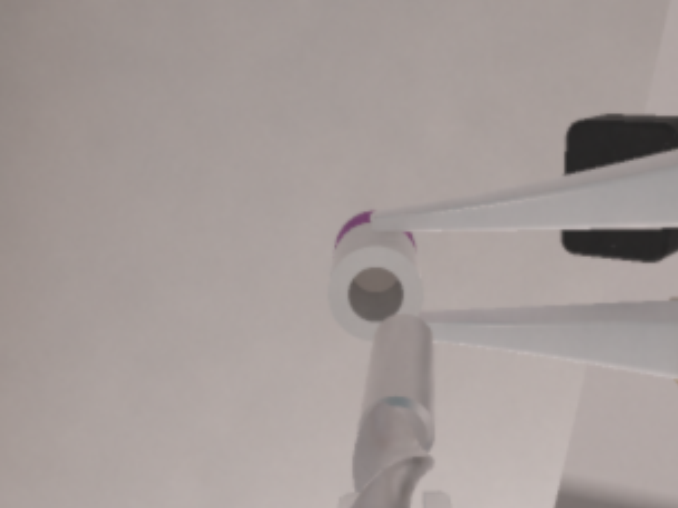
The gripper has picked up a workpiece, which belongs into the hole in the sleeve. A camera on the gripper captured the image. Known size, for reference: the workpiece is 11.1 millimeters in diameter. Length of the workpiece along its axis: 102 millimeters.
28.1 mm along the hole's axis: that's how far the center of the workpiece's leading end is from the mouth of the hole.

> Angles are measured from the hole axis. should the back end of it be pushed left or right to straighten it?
right

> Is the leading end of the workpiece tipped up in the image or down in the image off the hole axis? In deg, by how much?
0°

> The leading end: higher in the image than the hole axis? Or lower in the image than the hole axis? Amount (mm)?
2 mm lower

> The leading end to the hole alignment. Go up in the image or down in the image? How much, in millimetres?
2 mm up

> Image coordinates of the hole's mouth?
x=375, y=295

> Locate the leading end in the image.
x=403, y=342

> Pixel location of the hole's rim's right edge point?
x=403, y=294

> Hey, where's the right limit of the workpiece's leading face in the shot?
x=428, y=342

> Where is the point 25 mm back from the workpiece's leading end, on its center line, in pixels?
x=400, y=387

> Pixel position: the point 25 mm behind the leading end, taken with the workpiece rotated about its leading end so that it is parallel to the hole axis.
x=408, y=387

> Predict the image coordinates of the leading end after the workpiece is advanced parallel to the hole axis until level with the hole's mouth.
x=400, y=302
